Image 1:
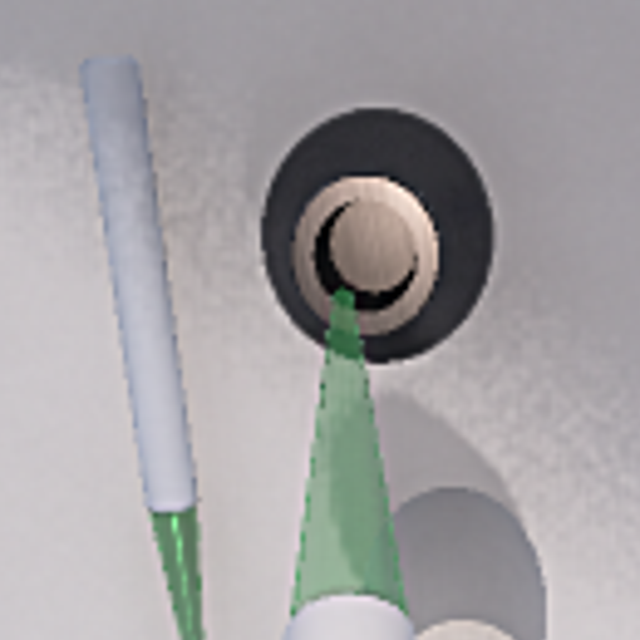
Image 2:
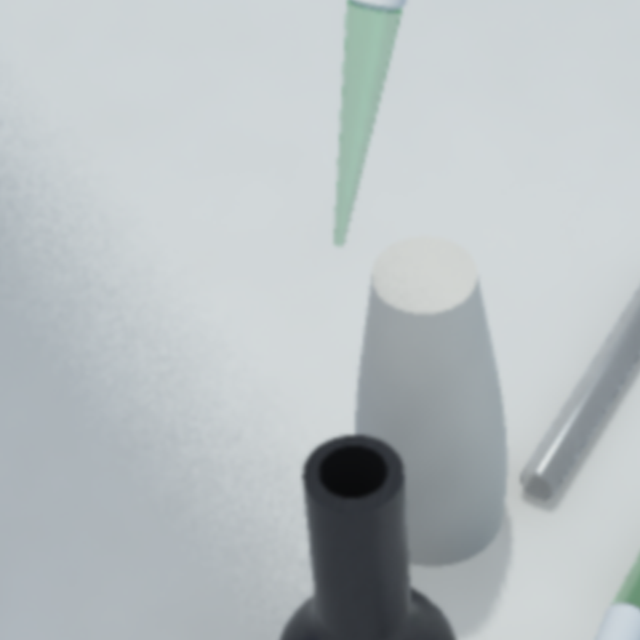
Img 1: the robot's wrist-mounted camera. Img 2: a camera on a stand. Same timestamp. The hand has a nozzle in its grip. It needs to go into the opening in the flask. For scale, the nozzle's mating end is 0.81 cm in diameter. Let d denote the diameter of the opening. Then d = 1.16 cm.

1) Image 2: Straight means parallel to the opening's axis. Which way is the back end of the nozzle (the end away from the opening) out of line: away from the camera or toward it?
Away from the camera

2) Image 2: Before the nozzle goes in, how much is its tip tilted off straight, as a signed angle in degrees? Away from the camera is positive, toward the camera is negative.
-29°

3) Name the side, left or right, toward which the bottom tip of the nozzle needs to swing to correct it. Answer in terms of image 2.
right

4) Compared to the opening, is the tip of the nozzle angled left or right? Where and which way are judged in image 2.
Left.

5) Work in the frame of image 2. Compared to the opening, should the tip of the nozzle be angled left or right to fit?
Right.
